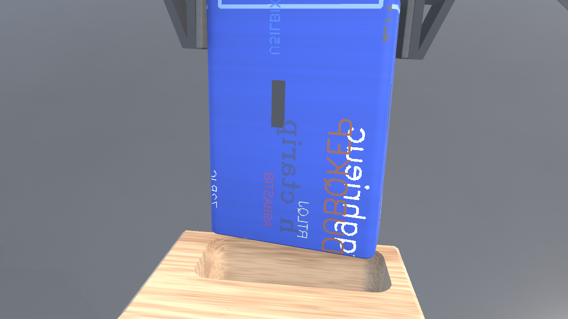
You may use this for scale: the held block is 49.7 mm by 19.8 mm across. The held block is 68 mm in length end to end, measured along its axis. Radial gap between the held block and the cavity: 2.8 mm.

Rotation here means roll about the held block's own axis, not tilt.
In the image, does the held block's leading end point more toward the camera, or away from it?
away
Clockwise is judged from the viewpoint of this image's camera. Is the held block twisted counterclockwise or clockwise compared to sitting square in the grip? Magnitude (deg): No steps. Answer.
12 degrees clockwise
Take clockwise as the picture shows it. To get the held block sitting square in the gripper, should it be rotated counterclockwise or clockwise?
counterclockwise
